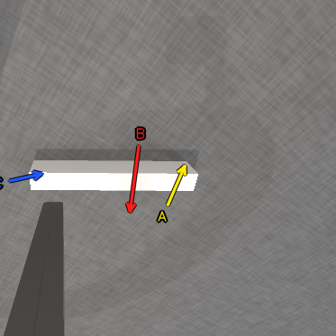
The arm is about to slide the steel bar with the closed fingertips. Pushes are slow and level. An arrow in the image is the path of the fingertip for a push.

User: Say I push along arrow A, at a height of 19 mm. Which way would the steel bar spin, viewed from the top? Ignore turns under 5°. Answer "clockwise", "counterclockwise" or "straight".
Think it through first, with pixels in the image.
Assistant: The push goes from [167, 204] to [184, 166].
In the image, it goes mostly up.
The center of mass is at [110, 175].
The push's line passes right of the center of mass.
Pushing up, right of the center of mass, turns it counterclockwise.
Answer: counterclockwise
